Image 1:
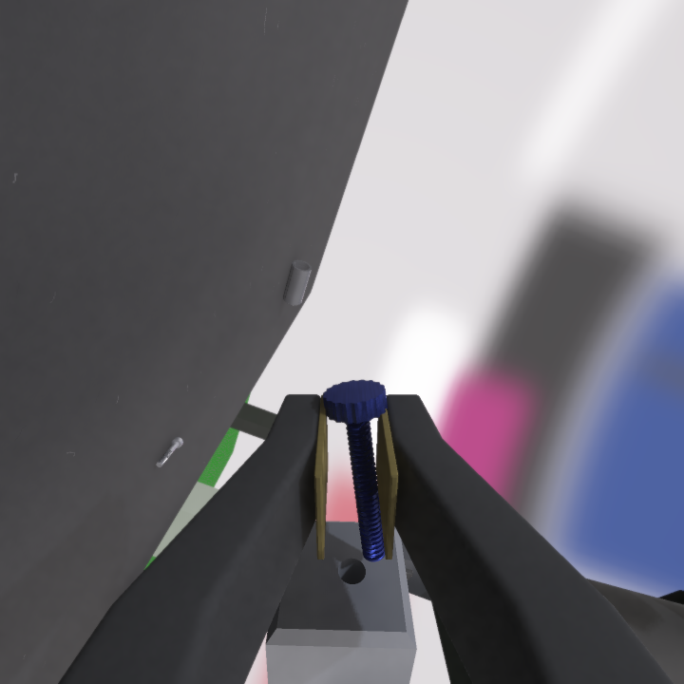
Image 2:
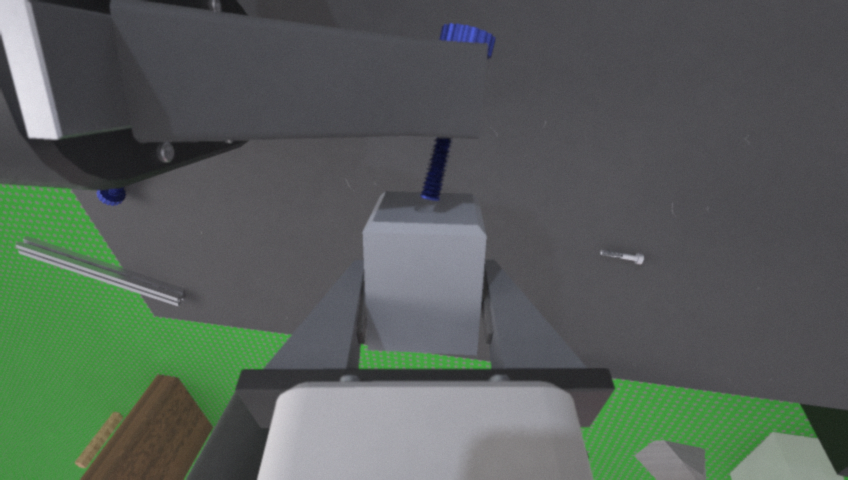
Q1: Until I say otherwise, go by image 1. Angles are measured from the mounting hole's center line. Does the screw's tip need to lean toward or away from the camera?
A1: It needs to lean away from the camera.
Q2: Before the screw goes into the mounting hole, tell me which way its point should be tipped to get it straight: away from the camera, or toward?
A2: Away
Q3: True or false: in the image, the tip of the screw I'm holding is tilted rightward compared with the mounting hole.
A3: True
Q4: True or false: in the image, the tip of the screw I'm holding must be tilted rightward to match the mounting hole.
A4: False
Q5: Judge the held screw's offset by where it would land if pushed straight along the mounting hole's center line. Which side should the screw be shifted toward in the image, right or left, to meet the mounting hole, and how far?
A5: Left, 5.2 mm
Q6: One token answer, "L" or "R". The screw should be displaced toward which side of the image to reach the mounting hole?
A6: L
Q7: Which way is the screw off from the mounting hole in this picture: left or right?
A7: right
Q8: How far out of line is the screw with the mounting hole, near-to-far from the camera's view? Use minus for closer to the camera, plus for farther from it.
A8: +1.9 mm
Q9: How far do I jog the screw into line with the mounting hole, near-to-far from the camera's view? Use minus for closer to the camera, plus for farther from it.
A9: -1.9 mm
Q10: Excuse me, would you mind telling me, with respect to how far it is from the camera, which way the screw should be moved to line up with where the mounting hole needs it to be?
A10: Nearer the camera
